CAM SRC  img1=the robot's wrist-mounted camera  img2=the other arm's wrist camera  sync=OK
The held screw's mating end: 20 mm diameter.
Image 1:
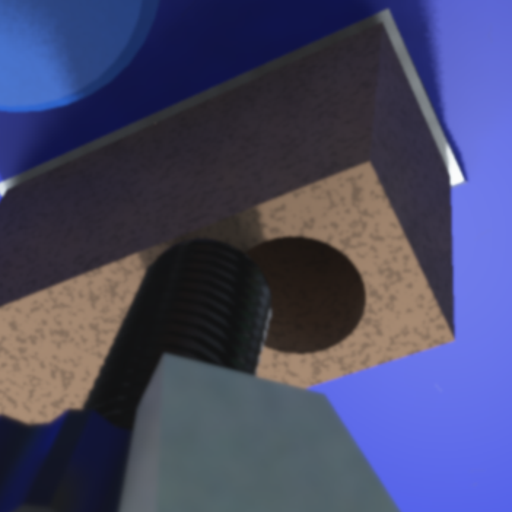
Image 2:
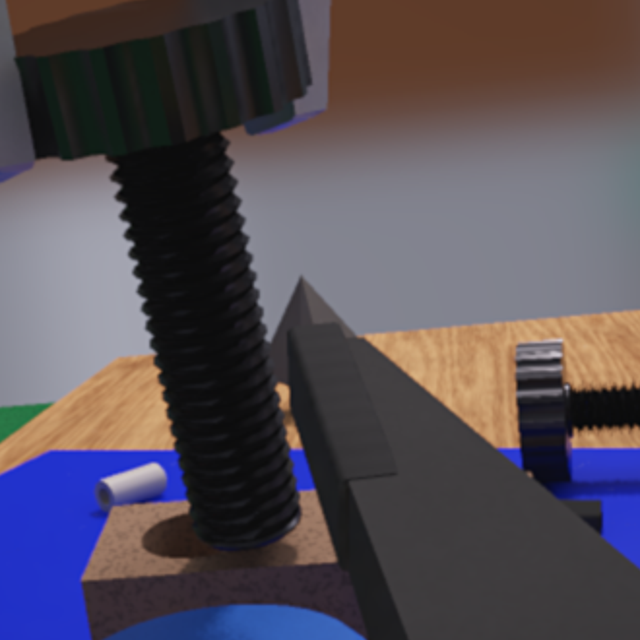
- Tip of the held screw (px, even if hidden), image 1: [206, 297]
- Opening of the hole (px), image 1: [295, 297]
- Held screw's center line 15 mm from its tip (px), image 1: [190, 343]
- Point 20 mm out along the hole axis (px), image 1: [282, 374]
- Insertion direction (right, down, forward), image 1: [0.19, -0.58, 0.79]
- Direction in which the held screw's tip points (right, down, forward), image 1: [0.19, -0.48, 0.86]
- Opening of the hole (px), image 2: [197, 533]
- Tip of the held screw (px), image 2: [249, 523]
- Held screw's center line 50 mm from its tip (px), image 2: [191, 257]
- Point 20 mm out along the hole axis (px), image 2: [182, 431]
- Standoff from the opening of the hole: 4.3 mm
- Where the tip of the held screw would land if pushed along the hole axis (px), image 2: [252, 546]
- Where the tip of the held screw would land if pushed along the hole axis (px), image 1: [210, 281]
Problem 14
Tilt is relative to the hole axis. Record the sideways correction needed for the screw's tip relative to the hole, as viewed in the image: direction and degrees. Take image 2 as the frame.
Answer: Left, 4°
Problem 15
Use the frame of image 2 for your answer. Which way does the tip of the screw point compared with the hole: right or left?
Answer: Right
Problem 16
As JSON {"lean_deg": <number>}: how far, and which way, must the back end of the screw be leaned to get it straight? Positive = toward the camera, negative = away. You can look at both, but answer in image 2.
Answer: {"lean_deg": -6}
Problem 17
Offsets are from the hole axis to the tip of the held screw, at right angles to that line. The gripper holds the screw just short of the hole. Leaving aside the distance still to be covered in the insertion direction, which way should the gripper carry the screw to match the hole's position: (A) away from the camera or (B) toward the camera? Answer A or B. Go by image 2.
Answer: A
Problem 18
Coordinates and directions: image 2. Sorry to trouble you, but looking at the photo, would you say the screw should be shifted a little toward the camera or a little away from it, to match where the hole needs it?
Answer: away
